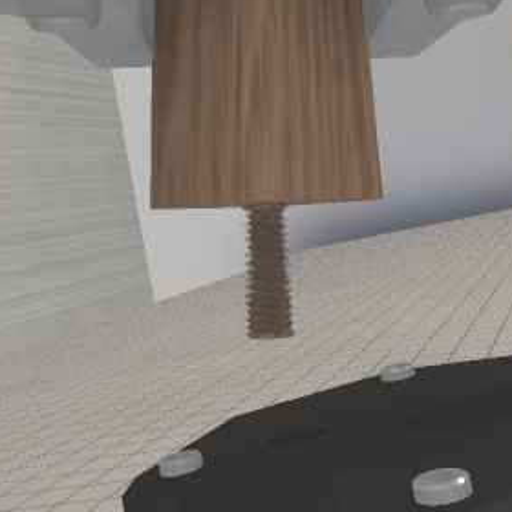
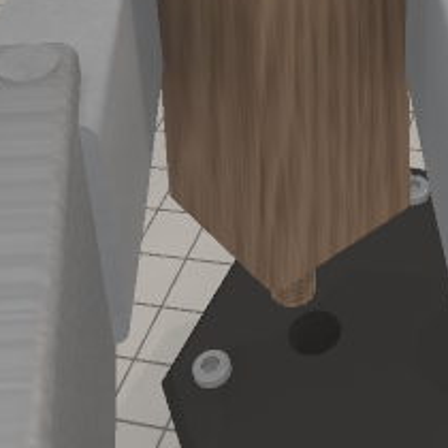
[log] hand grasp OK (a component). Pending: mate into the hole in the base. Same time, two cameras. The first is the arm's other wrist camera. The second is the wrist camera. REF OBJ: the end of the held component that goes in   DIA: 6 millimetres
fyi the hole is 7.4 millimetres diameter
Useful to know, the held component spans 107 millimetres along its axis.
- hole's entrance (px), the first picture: (296, 436)
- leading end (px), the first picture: (270, 336)
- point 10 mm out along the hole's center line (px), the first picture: (279, 354)
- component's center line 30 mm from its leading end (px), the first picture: (260, 92)
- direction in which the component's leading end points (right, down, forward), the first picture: [0.04, 0.98, -0.17]
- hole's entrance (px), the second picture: (314, 332)
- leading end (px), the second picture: (292, 289)
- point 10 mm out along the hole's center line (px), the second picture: (300, 281)
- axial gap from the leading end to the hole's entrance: 1.28 cm
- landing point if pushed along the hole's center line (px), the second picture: (311, 355)
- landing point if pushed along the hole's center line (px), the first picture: (292, 444)

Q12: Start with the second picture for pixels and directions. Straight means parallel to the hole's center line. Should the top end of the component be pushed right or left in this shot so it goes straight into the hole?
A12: Left.

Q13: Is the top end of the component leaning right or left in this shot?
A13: Right.

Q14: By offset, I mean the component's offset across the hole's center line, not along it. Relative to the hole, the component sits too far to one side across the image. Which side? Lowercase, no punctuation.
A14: left

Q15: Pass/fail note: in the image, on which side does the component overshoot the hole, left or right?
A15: Left

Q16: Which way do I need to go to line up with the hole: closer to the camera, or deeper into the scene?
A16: Deeper into the scene.

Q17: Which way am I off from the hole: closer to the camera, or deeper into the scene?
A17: Closer to the camera.

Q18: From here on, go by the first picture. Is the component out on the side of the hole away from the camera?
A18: No

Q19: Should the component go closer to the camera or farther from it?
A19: Farther
